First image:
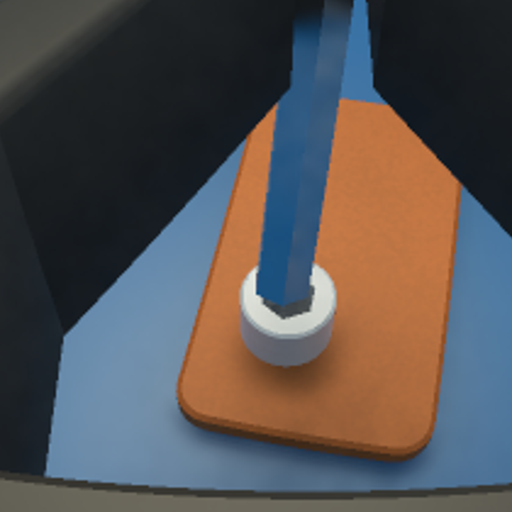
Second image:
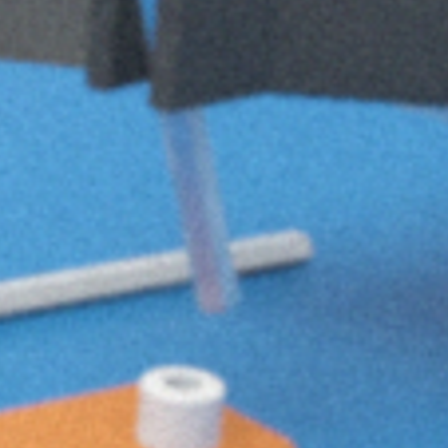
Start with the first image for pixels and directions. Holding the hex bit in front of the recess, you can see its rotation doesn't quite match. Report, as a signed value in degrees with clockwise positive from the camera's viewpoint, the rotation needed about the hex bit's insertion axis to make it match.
+10.6 degrees

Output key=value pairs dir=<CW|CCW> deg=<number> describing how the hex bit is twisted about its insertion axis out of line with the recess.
dir=CCW deg=10.6

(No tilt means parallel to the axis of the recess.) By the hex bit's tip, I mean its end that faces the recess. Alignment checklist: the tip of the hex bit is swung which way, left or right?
left

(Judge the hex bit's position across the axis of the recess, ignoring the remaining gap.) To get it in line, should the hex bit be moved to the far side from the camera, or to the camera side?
To the far side from the camera, 5 mm.

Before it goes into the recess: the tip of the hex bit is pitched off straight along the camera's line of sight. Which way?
Toward the lens

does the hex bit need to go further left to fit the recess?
no

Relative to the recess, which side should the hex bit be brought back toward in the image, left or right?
Right
